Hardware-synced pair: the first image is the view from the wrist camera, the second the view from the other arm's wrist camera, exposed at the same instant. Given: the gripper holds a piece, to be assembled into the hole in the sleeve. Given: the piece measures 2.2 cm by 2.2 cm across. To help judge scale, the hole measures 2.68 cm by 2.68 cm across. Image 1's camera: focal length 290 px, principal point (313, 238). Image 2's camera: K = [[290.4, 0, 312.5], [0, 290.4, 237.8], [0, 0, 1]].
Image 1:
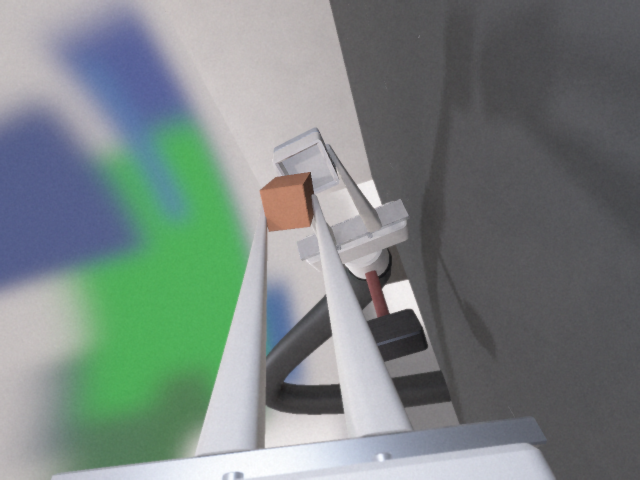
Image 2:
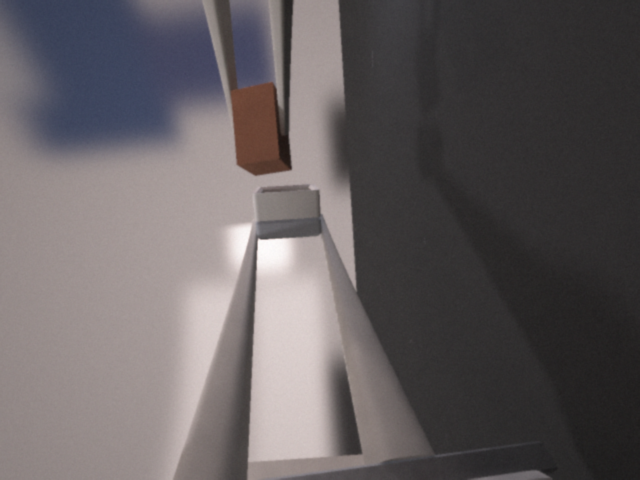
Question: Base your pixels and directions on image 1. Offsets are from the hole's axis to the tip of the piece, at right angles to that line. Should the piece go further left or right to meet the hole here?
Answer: right

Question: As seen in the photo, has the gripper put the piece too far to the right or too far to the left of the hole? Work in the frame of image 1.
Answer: It has put it too far to the left.

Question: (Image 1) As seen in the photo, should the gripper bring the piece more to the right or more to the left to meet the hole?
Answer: It should bring it more to the right.

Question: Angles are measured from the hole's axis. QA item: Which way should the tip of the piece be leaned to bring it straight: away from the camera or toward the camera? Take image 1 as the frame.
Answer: The tip should be leaned 17° toward the camera.

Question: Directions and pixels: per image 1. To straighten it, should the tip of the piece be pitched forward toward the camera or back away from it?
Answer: The tip should be pitched forward toward the camera.

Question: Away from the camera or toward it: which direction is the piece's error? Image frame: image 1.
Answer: Away from the camera.

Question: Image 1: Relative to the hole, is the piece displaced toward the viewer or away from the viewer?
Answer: Away from the viewer

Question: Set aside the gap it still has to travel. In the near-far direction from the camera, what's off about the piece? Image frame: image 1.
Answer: It's too far from the camera.

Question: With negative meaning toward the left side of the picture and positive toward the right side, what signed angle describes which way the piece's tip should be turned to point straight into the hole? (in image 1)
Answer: -8°

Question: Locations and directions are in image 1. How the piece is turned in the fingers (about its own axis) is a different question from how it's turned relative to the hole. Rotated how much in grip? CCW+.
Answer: +7°

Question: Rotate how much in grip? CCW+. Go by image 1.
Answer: -7°

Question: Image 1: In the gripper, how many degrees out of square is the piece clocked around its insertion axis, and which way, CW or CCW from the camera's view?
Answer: 7° CCW

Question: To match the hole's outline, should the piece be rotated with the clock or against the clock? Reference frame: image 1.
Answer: against
